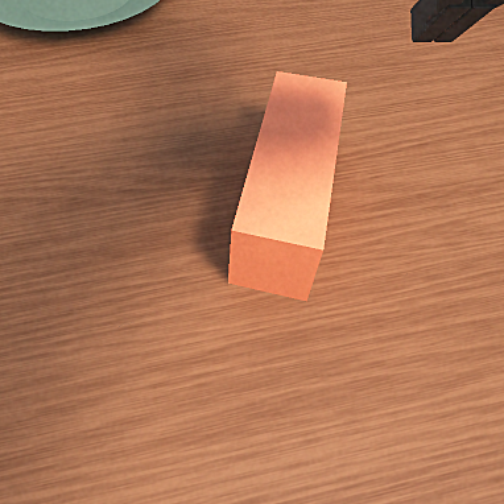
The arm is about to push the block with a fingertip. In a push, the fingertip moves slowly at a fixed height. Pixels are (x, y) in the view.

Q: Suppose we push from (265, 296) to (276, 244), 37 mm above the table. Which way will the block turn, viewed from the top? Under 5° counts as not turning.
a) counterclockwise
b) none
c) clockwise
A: b
